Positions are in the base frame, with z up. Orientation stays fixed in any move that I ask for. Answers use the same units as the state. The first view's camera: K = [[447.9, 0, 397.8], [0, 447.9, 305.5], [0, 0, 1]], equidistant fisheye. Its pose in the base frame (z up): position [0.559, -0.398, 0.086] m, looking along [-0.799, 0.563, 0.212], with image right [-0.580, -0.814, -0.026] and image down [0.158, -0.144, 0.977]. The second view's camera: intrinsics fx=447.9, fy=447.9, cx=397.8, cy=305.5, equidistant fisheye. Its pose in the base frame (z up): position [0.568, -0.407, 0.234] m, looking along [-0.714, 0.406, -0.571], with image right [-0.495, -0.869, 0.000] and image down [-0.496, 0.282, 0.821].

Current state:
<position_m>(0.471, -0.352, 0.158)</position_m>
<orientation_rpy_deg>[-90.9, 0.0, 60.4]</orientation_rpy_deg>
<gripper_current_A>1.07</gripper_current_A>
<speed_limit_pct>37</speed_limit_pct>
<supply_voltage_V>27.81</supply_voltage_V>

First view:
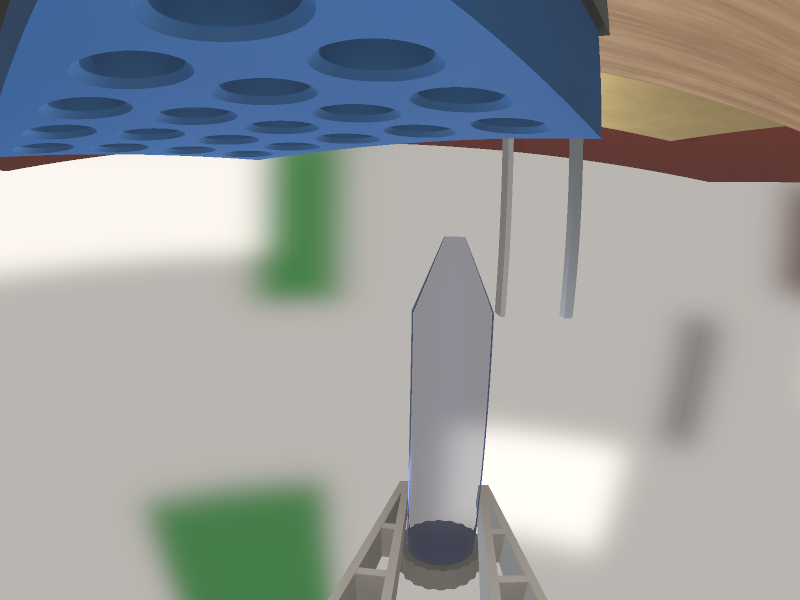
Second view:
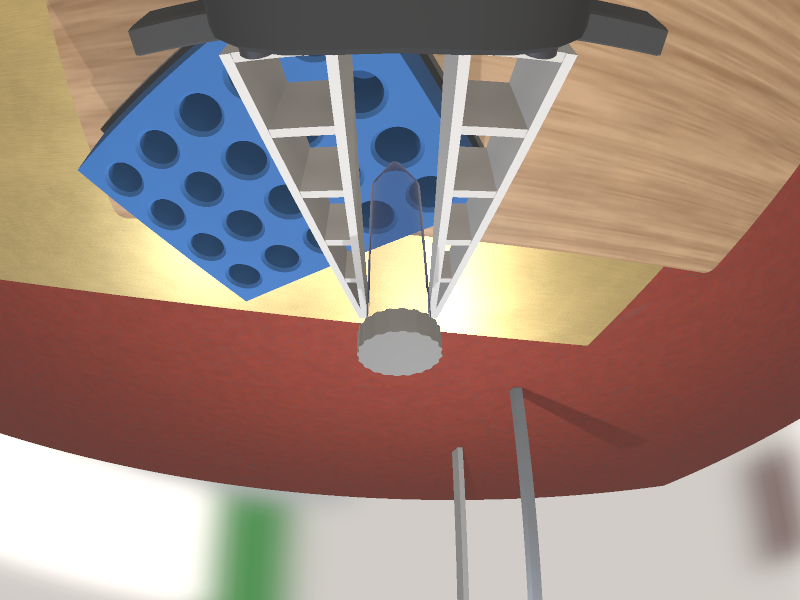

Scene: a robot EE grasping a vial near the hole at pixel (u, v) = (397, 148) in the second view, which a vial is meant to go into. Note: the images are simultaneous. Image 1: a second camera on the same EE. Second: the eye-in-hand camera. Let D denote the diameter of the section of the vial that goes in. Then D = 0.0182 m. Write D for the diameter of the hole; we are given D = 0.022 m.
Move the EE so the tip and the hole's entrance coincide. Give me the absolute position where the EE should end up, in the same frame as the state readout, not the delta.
(0.458, -0.346, 0.124)

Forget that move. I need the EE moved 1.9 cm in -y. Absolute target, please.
(0.471, -0.371, 0.158)

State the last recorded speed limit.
37%
